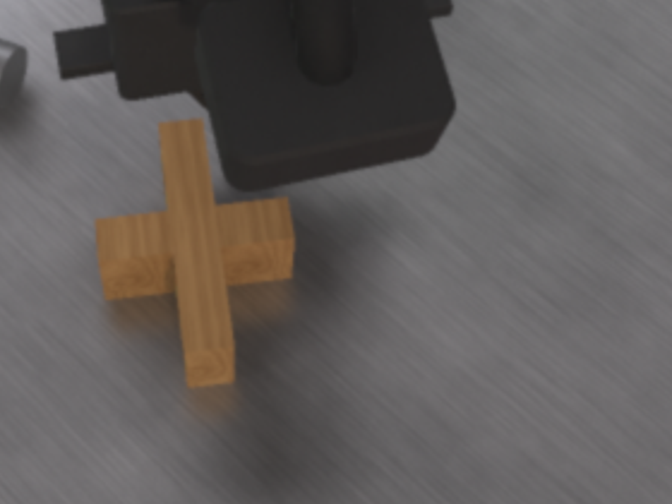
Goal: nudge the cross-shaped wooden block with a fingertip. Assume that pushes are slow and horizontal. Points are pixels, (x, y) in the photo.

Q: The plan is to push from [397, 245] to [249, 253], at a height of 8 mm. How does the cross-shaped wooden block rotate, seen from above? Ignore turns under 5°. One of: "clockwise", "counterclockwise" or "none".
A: none
